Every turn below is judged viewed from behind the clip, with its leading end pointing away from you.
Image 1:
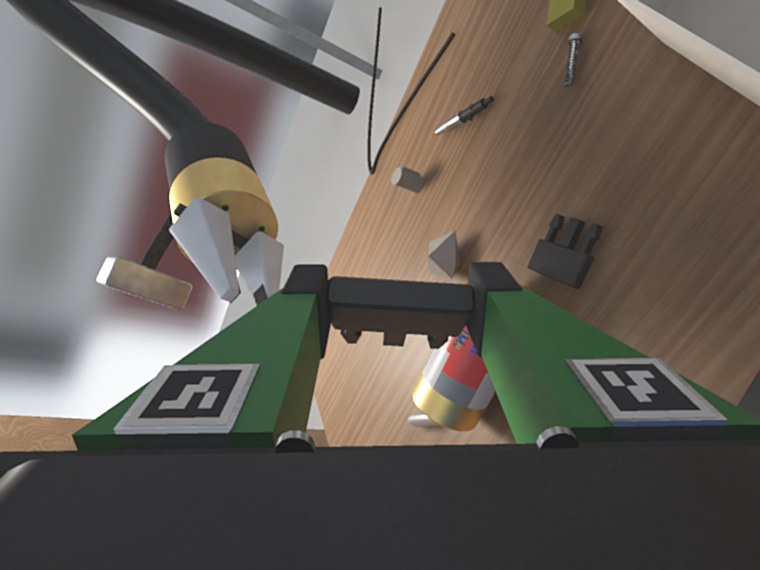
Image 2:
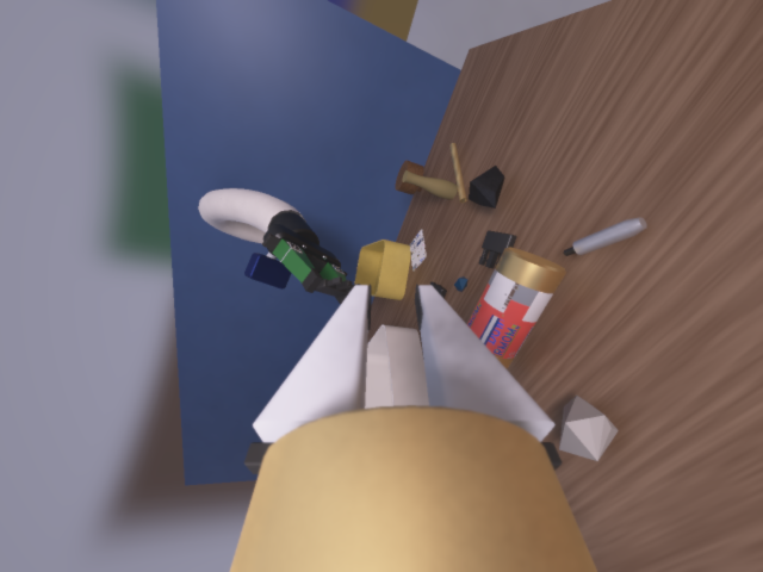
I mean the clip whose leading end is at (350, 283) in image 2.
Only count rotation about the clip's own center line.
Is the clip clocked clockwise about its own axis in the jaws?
yes

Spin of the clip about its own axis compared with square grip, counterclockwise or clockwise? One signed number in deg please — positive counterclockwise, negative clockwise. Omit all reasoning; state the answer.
-4.2

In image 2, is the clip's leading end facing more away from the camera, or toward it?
toward
